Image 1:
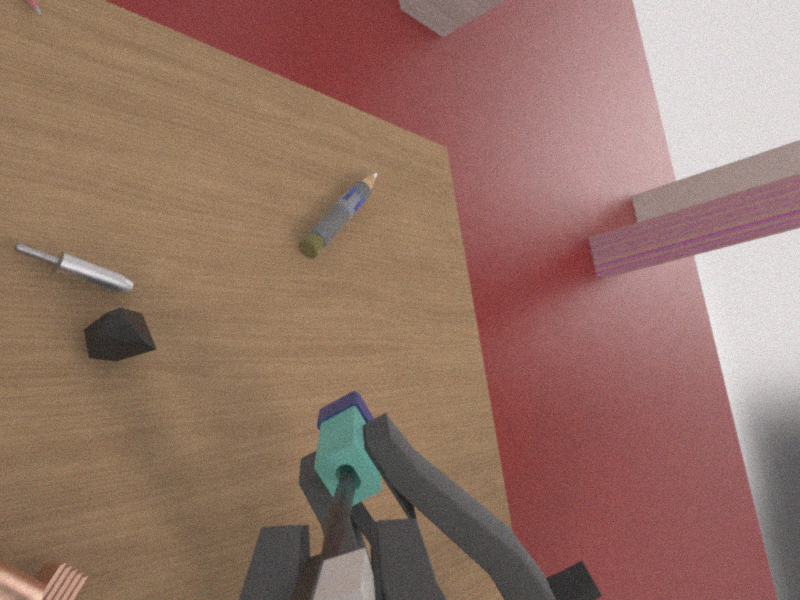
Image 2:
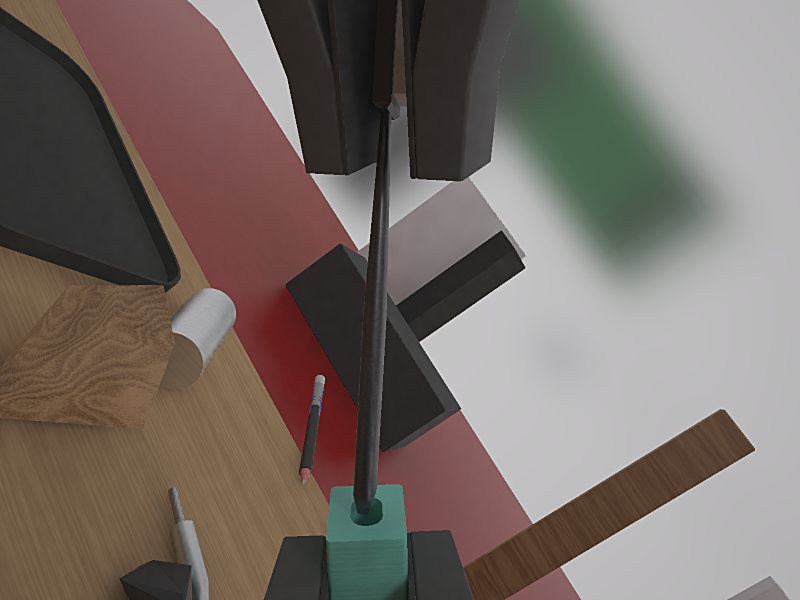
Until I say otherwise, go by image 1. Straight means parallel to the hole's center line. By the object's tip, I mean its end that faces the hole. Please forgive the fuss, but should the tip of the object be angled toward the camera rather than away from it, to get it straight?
Yes

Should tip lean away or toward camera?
toward

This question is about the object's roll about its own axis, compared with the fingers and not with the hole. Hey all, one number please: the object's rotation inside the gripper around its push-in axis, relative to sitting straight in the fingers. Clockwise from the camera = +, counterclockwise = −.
-15°

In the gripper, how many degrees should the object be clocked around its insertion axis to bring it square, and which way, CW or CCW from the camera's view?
15° CW

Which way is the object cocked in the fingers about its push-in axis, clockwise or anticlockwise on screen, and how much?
anticlockwise, 15°

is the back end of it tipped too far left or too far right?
left

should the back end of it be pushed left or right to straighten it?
right

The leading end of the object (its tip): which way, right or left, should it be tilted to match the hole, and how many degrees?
Left, 3°

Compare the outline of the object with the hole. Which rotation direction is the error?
Clockwise

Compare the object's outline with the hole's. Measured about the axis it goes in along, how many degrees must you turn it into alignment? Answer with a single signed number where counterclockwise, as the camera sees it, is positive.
+12 degrees

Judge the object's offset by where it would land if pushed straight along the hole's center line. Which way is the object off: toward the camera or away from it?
Away from the camera, 1.1 mm.
